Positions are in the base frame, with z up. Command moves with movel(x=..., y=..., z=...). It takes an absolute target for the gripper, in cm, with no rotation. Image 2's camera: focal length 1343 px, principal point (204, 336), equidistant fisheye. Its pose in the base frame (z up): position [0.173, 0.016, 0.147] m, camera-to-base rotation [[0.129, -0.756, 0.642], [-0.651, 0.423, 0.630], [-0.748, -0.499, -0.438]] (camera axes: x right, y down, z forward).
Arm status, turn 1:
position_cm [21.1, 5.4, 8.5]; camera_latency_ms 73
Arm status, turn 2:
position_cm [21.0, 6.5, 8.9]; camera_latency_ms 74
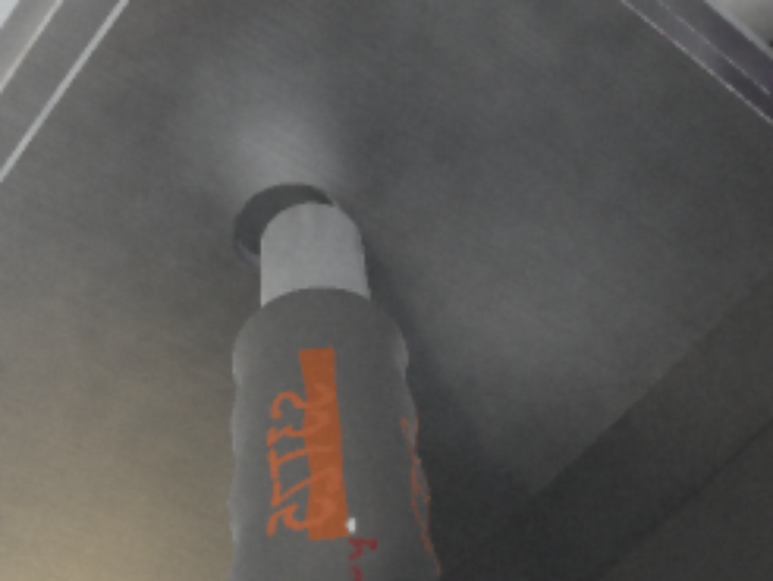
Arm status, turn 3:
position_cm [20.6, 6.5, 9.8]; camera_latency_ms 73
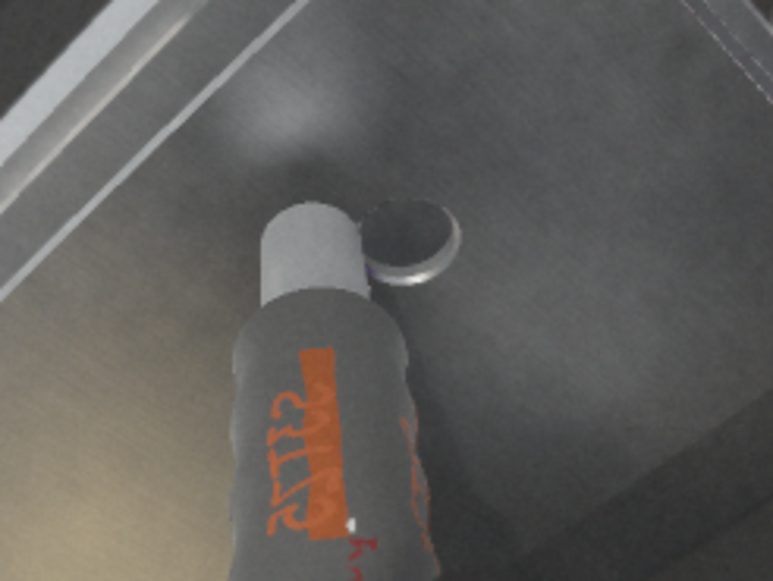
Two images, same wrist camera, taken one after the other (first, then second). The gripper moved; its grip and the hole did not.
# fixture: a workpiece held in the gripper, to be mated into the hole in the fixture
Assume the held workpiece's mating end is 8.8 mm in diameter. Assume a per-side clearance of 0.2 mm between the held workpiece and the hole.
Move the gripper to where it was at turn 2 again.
movel(x=21.0, y=6.5, z=8.9)
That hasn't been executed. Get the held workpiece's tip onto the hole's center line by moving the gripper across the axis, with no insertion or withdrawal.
movel(x=20.7, y=6.2, z=8.9)
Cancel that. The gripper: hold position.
movel(x=20.6, y=6.5, z=9.8)
